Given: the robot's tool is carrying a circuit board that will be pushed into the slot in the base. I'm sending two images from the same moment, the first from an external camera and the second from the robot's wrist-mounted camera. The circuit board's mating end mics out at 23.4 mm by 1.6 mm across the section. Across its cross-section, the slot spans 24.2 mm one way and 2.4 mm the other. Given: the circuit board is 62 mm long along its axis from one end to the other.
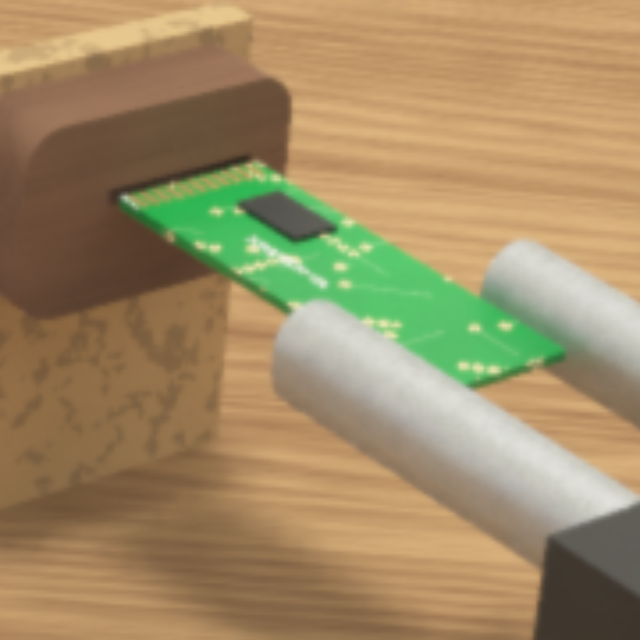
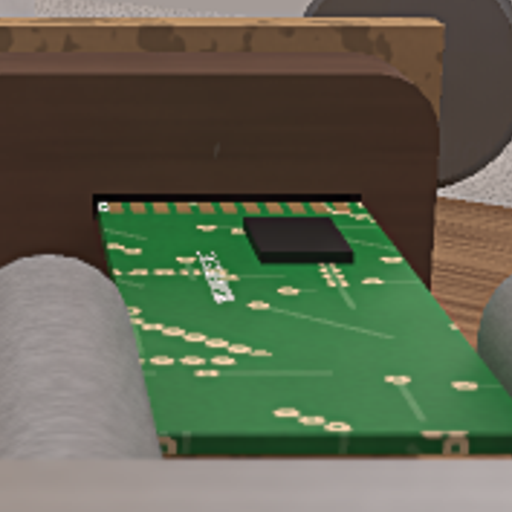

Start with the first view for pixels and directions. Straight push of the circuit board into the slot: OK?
Yes. It's lined up and straight, so push it straight in.
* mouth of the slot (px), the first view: (180, 179)
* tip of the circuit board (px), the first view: (188, 184)
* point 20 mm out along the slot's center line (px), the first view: (274, 238)
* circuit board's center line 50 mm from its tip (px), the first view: (433, 337)
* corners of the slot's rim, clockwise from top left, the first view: (108, 190), (250, 153), (249, 169), (107, 206)
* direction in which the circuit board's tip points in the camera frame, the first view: [-0.70, -0.47, 0.54]
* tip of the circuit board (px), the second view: (228, 210)
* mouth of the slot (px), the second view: (226, 207)
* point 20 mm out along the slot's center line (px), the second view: (253, 262)
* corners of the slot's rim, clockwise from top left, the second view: (92, 194), (361, 194), (360, 220), (91, 220)
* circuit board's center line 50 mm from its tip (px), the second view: (312, 381)
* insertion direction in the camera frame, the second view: [0.00, -0.29, 0.96]
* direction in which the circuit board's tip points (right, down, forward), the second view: [0.00, -0.29, 0.96]
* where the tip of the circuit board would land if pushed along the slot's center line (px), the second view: (226, 206)
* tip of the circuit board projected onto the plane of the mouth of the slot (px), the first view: (180, 179)
